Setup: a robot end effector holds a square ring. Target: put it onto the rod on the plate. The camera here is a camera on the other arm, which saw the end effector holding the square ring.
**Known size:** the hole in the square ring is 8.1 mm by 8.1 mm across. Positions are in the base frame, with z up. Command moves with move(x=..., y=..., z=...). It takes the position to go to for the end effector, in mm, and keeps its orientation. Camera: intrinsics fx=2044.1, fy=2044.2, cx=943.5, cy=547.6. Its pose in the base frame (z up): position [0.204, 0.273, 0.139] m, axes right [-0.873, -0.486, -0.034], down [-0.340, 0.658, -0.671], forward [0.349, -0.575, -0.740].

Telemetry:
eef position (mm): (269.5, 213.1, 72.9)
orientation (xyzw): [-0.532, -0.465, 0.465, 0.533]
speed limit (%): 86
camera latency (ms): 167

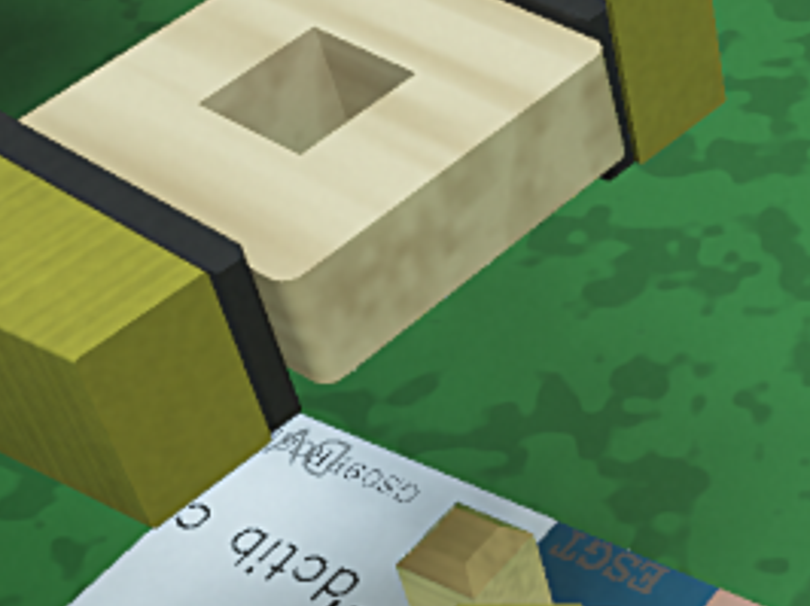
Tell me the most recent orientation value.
[-0.532, -0.465, 0.465, 0.533]

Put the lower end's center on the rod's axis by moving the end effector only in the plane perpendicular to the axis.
move(x=269.1, y=212.8, z=72.9)
